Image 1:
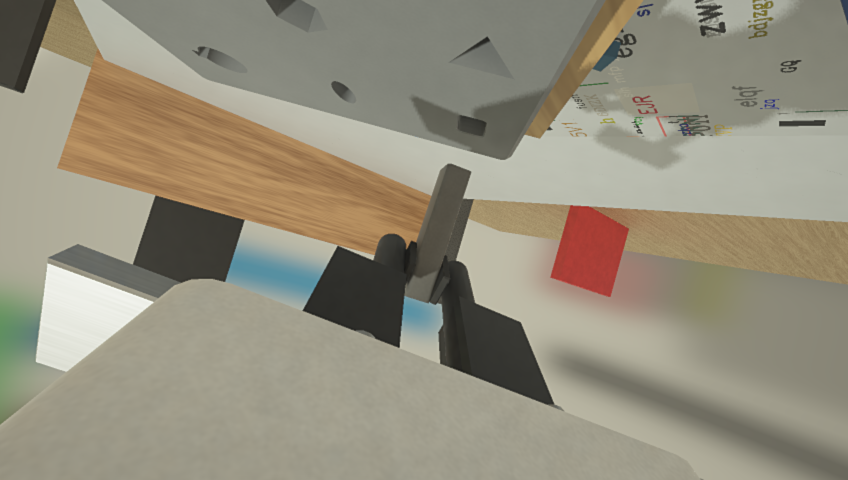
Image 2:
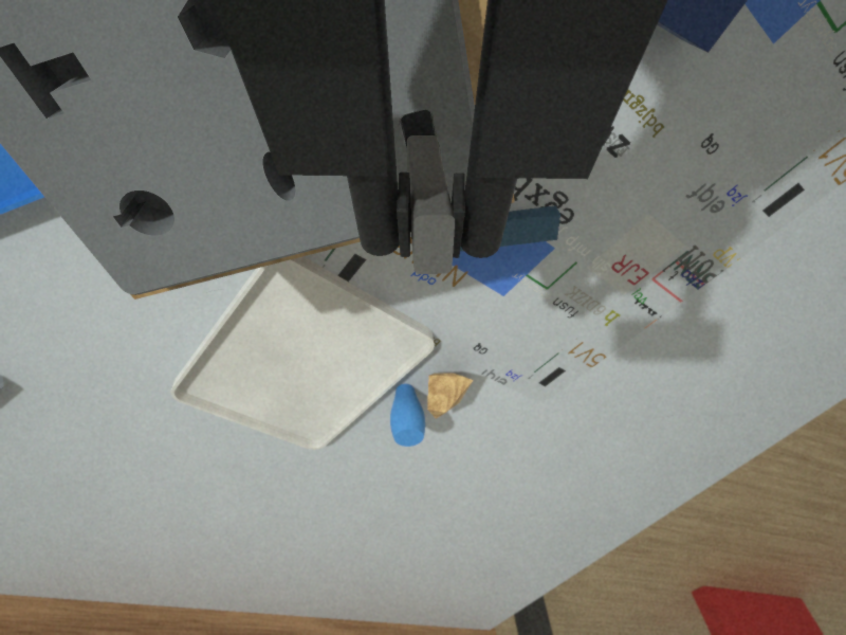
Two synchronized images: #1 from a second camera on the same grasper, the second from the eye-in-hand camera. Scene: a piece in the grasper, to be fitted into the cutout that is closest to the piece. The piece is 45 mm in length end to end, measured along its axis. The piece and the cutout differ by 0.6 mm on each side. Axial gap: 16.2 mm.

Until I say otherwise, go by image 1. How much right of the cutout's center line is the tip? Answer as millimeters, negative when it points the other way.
-1.0
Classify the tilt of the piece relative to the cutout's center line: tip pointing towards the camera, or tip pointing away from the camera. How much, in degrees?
away, 1°
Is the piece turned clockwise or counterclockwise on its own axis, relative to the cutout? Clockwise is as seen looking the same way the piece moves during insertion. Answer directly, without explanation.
clockwise
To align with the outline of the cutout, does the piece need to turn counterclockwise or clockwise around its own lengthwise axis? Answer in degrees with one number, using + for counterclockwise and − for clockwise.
14
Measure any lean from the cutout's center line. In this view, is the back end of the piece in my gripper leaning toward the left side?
Yes
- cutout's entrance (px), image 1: [471, 126]
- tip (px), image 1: [455, 171]
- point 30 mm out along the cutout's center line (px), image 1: [446, 210]
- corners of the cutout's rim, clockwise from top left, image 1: [458, 114], [487, 122], [482, 138], [457, 131]
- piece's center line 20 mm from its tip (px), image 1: [436, 226]
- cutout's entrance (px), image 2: [420, 138]
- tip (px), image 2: [422, 161]
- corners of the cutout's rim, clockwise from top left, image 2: [398, 117], [430, 108], [440, 157], [411, 165]
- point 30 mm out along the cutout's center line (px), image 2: [430, 182]
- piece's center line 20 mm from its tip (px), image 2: [426, 193]
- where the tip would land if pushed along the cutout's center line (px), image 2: [417, 139]
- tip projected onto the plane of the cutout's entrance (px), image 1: [468, 126]
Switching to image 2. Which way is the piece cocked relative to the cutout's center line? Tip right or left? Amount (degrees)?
right, 2°
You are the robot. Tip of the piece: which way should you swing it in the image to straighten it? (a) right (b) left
b
